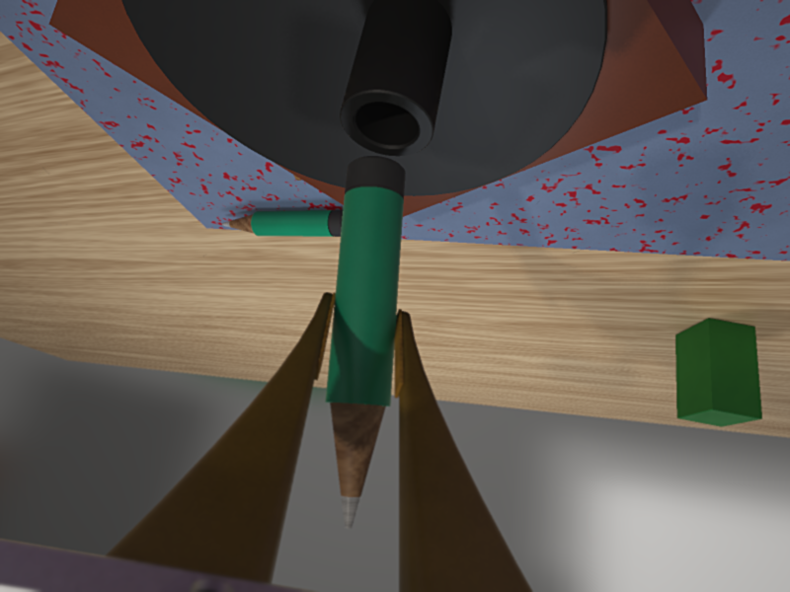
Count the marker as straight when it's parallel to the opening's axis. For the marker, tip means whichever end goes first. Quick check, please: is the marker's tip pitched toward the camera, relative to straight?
Yes
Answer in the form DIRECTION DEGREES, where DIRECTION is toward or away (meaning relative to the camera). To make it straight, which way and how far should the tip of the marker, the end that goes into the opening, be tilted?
away 7.1
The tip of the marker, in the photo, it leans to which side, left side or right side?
left
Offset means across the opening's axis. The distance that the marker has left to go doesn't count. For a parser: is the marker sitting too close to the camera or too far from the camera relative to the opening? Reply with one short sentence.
It is too far from the camera.
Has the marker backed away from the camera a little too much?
Yes
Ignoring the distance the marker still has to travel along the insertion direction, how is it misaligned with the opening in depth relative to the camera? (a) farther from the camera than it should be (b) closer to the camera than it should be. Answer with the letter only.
a
